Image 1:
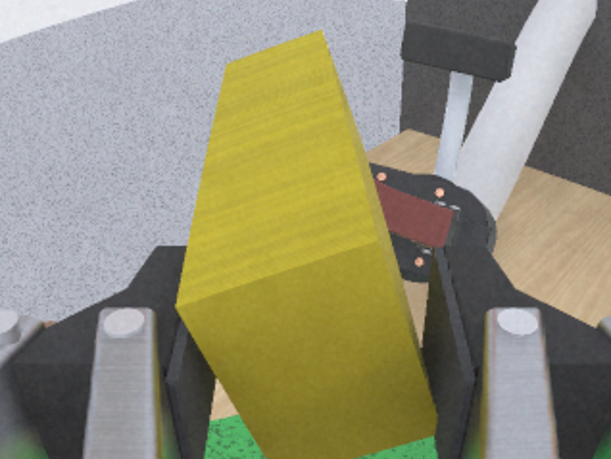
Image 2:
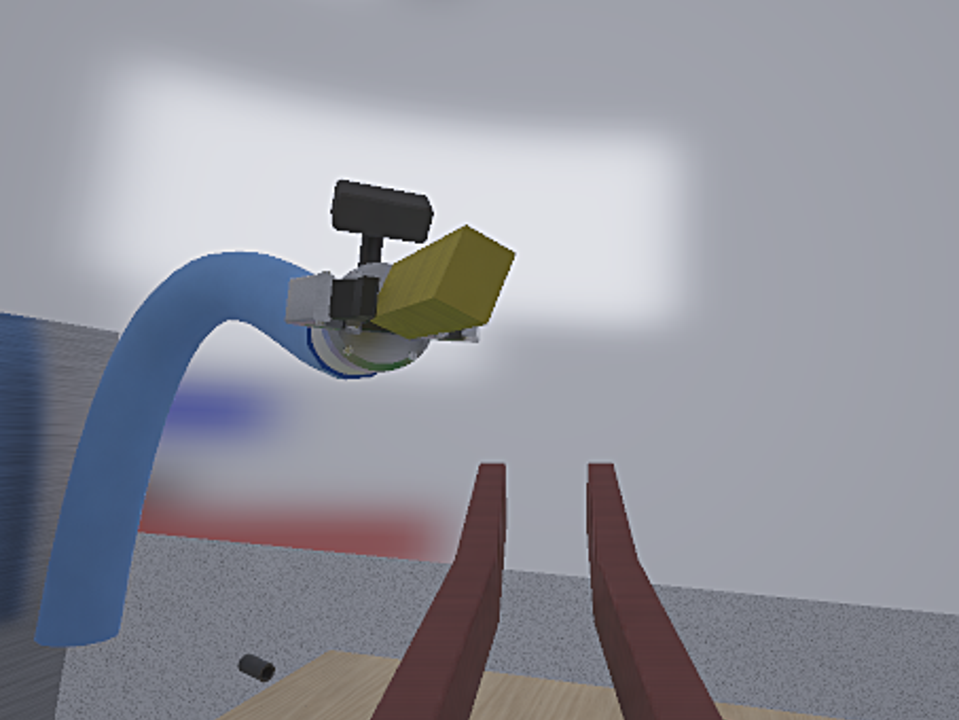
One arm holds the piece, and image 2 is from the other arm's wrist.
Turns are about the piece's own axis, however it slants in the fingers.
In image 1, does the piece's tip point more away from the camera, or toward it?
Away
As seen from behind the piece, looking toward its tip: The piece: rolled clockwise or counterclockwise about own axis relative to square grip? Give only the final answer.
Counterclockwise
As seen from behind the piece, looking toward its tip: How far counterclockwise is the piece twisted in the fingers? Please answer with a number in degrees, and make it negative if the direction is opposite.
19
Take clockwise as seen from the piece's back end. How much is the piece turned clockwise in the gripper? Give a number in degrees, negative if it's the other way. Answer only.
-19
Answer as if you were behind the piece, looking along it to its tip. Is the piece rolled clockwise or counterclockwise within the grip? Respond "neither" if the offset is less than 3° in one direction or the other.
Counterclockwise
